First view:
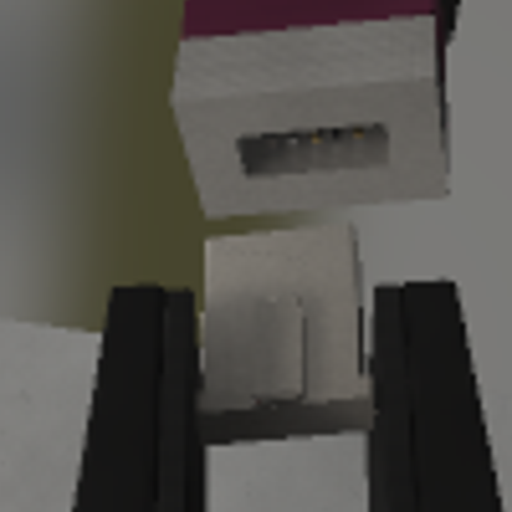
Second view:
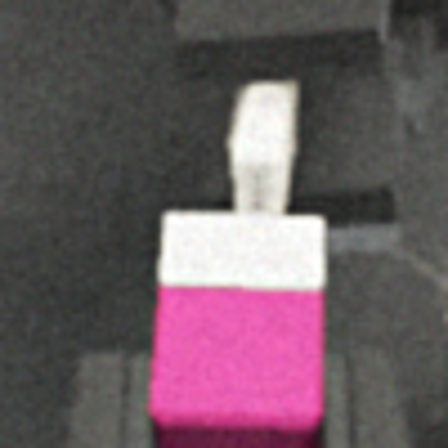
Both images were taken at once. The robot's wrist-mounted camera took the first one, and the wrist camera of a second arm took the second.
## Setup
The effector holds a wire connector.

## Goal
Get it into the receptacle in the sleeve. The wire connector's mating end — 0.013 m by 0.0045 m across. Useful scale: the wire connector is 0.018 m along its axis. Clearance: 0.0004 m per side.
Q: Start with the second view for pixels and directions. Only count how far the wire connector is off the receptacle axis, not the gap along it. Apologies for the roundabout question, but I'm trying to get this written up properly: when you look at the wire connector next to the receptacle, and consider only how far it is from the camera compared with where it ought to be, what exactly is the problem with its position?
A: It's too close to the camera
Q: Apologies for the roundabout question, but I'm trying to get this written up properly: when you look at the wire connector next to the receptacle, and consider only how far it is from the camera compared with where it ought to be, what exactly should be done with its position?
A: Move it farther from the camera
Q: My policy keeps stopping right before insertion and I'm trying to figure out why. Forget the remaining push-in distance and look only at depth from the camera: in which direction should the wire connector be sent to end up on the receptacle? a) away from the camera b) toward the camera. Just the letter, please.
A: a
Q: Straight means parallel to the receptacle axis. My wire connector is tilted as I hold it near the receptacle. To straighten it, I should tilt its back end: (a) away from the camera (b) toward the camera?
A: b
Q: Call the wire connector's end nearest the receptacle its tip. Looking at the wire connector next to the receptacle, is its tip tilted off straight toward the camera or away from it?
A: Its tip is tilted off toward the camera.
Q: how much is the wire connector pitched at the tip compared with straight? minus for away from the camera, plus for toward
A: +3°
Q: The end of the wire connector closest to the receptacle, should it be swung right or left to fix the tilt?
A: It should be swung right.
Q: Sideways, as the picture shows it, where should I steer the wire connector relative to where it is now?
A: Further left
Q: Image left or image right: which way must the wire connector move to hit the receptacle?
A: Image left
